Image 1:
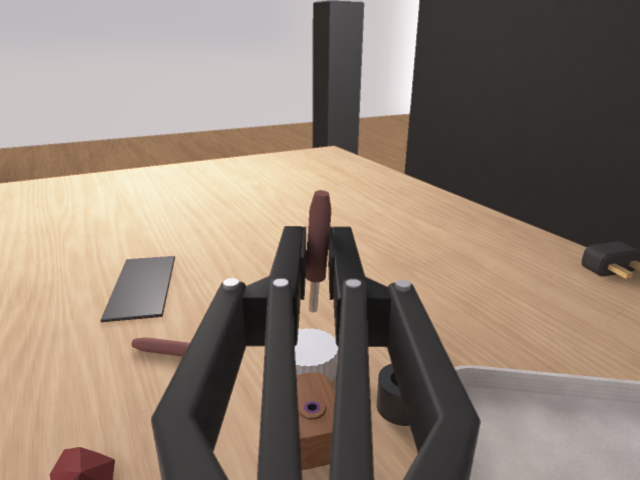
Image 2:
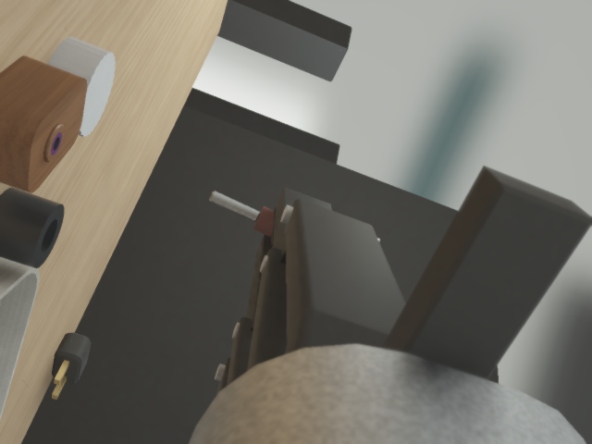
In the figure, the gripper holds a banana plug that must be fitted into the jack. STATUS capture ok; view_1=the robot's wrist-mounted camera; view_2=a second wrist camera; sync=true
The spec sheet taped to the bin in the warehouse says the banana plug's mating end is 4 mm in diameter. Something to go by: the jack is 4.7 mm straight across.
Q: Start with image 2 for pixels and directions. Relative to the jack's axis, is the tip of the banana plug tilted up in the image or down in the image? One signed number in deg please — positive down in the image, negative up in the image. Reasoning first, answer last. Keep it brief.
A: Tip at (210,195)
20 mm back along its center line: (263,220)
If it were straight, that would be at (265,215)
The difference has a component of 5.1 px down in the image
At about 2.87 px/mm, that's 5.1 / 2.87 = 1.8 mm
Its back end leans asin(1.8 / 20) = 5° that way, so its tip points up in the image
Answer: -5
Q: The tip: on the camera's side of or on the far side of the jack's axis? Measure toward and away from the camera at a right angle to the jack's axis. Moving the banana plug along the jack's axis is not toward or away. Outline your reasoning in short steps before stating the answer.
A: Image 2: tip at (210,195), jack at (56,143)
Image 1: tip at (312,310), jack at (312,407)
Let g be the gap along the axis, d the offset away from image 2's camera, and s the offset downward in image 2
s ≈ -1.2 mm
In image 2 it looks 51.0 mm out along the axis: 0.96 g + 0.27 d = 51.0
In image 1 it looks 40.0 mm out along the axis: 0.72 g + 0.63 d - 0.28 s = 40.0
Solving: g = 52.2 mm, d = 3.3 mm
Answer: Far side
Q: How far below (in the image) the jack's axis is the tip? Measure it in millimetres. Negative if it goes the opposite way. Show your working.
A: Tip at (210,195), jack at (56,143)
Gap along the axis ≈ 52.1 mm
Pushed straight in, it lands at (60,141)
Its miss has a component of 3.7 px up in the image
Scale that way ≈ 3.06 px/mm
Offset = 3.7 / 3.06 = 1.2 mm
Answer: -1.2
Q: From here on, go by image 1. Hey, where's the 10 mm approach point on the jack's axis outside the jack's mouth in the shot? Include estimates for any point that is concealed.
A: (312,390)
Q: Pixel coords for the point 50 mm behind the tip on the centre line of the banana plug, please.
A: (320,208)
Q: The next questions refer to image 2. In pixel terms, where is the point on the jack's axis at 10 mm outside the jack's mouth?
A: (86,154)
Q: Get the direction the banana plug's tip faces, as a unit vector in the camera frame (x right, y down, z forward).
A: [-0.90, -0.42, -0.09]
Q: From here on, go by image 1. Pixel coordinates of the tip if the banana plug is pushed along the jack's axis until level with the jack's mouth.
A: (312,402)
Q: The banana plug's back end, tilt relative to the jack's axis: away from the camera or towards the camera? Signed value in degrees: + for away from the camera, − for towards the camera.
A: -5
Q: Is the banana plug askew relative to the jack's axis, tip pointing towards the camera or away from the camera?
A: Away
